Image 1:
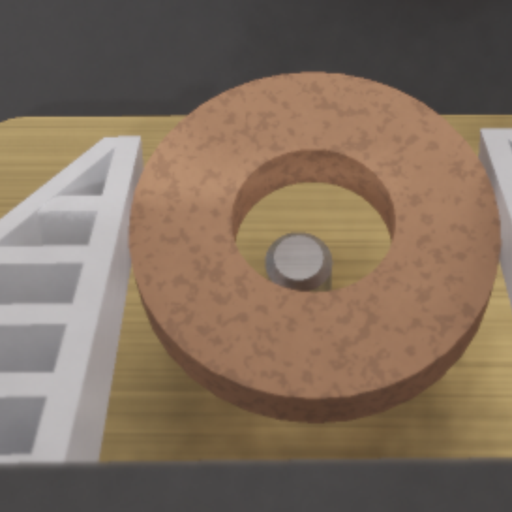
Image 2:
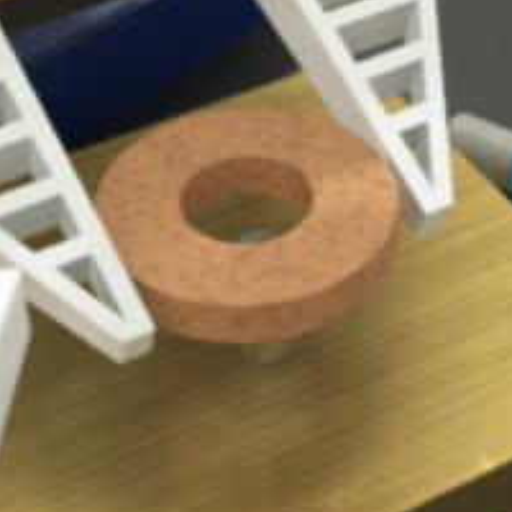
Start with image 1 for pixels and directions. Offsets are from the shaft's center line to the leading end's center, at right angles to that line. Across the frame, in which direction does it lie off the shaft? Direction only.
right

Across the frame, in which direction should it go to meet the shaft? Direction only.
left

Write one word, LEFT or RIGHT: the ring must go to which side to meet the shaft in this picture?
LEFT
